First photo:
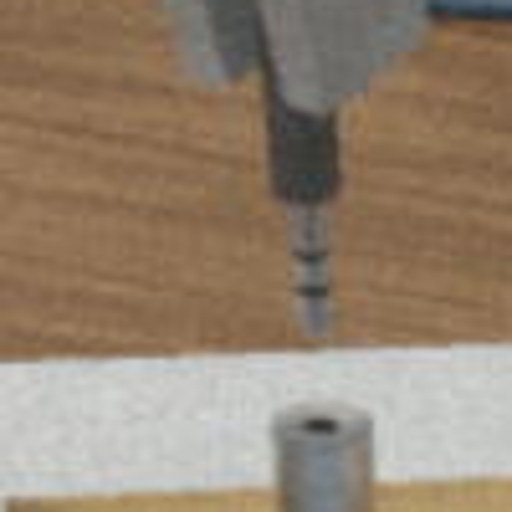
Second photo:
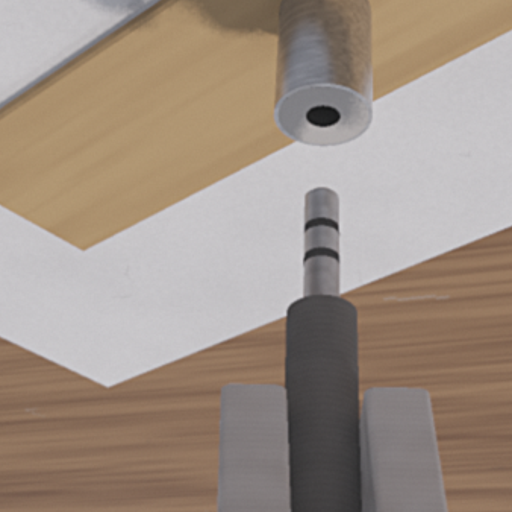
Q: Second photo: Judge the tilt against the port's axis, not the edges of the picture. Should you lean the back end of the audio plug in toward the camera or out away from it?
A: away
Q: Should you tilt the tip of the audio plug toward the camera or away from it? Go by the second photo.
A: toward
